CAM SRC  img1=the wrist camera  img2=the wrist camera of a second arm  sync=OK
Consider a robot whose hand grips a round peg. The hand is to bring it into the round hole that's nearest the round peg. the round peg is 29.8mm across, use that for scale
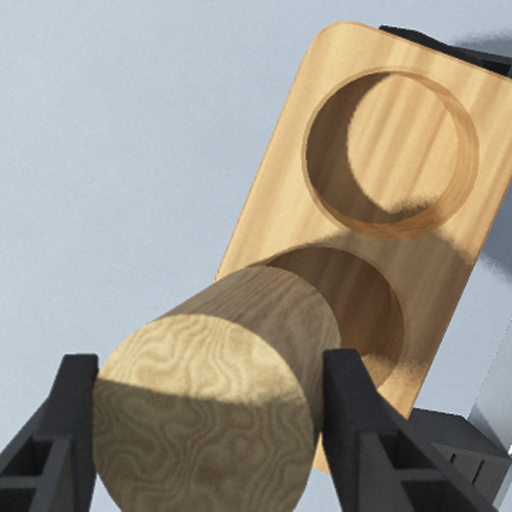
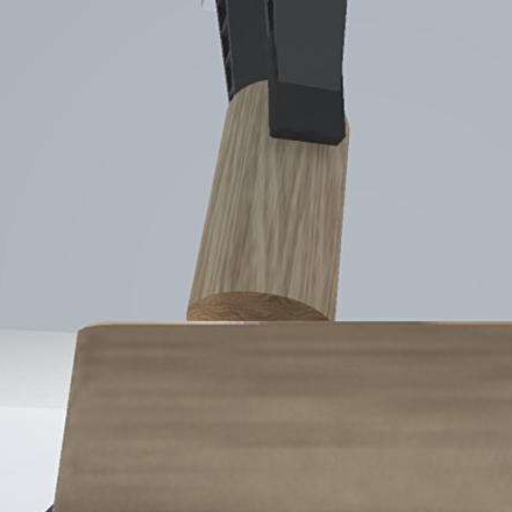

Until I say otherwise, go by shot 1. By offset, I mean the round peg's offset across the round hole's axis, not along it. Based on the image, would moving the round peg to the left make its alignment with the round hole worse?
Yes

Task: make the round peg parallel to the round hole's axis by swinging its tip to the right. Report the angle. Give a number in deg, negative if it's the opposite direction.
-8

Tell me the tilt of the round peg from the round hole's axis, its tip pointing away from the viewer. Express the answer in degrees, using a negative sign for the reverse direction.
7

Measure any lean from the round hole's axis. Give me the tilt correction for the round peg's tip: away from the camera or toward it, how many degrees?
Toward the camera, 7°
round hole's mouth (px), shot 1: [319, 330]
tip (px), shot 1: [264, 342]
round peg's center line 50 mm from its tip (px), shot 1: [203, 423]
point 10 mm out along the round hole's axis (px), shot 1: [322, 346]
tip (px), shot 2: [261, 327]
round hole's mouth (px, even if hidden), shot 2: [273, 357]
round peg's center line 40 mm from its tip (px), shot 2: [282, 172]
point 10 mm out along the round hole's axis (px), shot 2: [275, 305]
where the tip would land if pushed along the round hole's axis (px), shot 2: [259, 369]
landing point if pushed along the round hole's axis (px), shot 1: [265, 328]

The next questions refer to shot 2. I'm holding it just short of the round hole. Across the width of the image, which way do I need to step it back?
To the right.

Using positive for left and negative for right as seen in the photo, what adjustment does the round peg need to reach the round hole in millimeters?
-2.5 mm
